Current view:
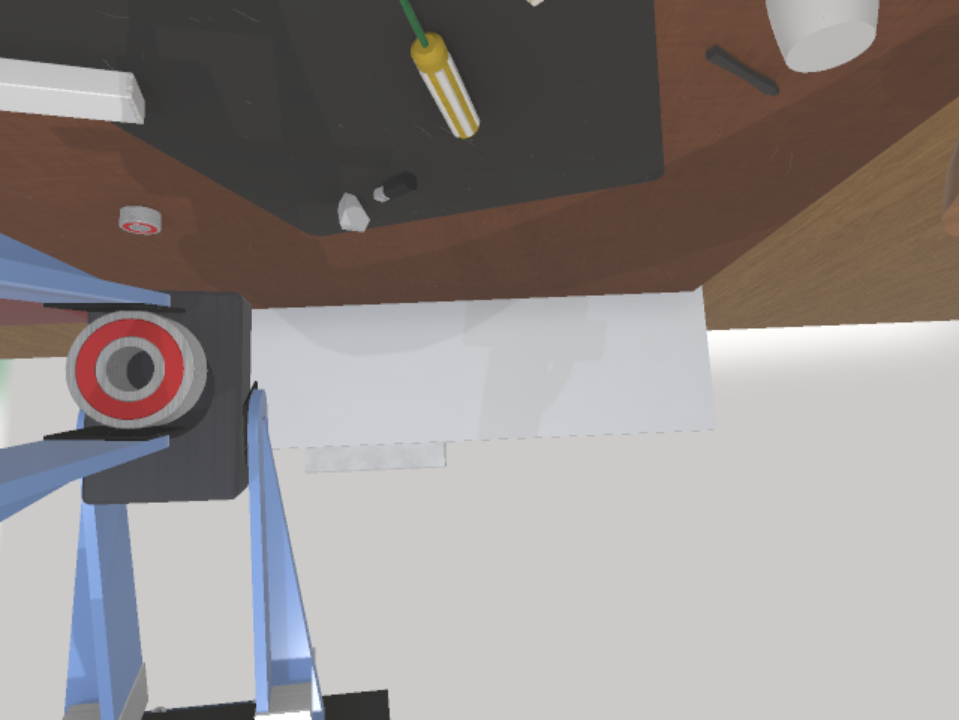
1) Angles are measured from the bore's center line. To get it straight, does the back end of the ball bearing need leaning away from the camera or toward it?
Toward the camera

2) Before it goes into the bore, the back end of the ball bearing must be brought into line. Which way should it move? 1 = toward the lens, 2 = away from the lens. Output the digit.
1

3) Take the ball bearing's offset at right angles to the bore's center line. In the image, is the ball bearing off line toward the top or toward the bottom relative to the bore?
Toward the top

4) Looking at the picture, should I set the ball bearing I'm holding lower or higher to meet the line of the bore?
lower

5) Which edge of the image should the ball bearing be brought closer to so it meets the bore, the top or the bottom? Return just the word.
bottom
